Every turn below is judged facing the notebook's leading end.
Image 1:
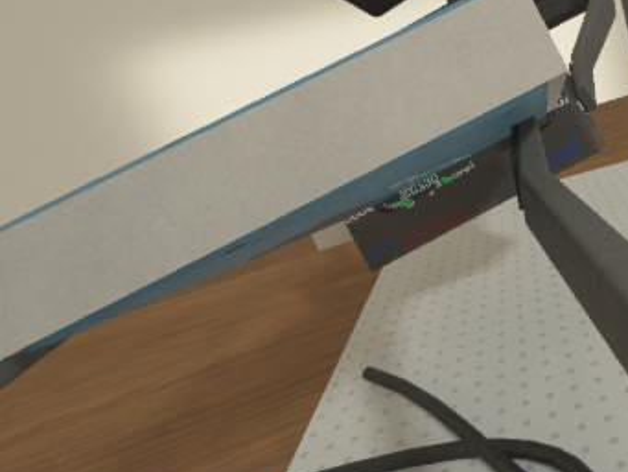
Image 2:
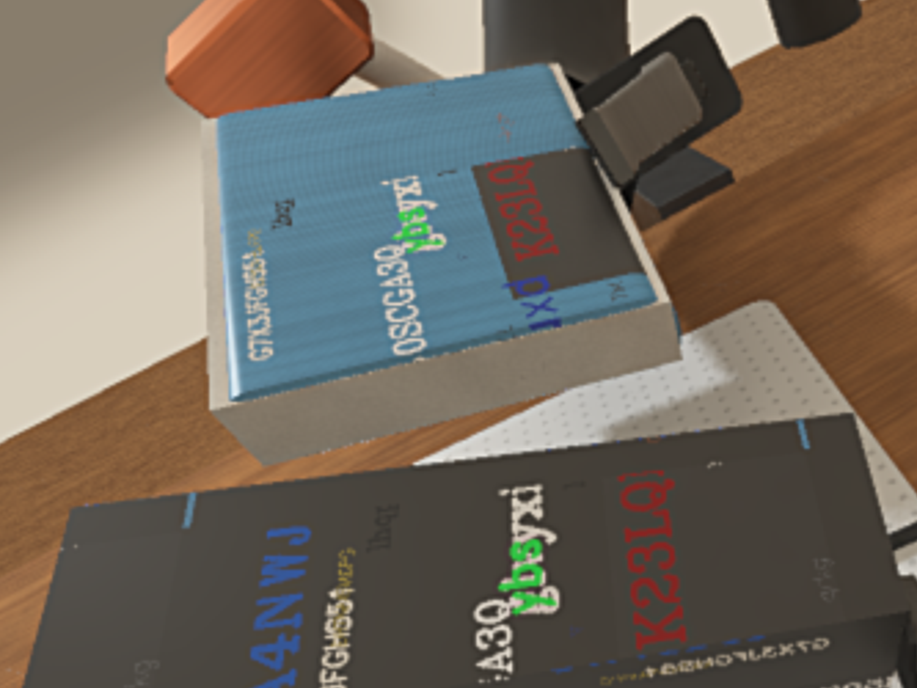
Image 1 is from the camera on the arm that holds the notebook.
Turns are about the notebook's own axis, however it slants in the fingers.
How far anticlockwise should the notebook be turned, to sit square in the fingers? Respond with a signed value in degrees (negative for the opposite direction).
20
